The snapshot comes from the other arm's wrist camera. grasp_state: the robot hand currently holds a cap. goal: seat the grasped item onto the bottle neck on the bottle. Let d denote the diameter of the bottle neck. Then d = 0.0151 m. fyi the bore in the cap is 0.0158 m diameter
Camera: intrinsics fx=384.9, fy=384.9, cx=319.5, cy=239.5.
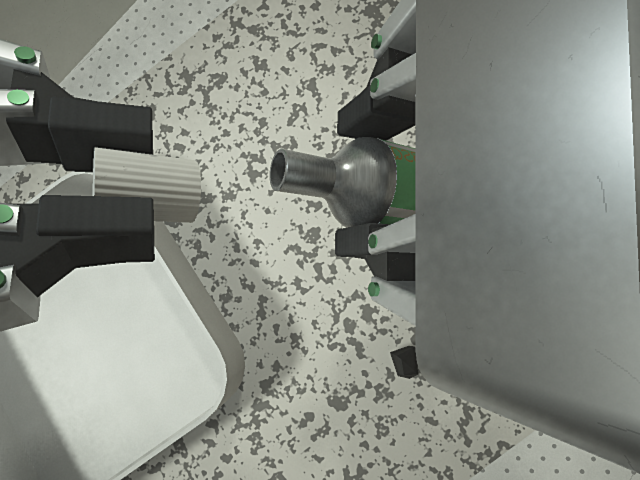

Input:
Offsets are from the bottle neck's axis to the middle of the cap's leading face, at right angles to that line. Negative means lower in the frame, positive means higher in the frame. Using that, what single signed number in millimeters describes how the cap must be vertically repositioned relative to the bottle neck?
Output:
+11.4 mm
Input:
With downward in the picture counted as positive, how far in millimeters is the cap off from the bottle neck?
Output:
+11.4 mm
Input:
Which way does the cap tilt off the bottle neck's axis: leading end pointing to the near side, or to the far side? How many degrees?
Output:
far side, 1°
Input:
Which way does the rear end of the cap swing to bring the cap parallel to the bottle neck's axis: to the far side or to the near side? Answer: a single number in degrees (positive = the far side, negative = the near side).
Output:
1
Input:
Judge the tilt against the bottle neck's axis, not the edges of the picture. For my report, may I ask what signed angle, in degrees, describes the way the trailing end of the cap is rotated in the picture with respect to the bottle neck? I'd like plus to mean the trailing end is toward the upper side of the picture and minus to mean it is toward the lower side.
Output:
-2°
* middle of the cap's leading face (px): [192, 191]
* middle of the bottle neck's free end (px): [277, 169]
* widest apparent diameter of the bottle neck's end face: 43 px
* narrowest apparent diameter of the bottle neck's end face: 17 px
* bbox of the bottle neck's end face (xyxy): [269, 148, 287, 190]
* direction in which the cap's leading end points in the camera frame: [0.85, 0.02, 0.53]
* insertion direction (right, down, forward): [0.86, 0.07, 0.51]
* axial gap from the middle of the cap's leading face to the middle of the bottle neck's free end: 28.5 mm
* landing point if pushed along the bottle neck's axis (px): [275, 202]
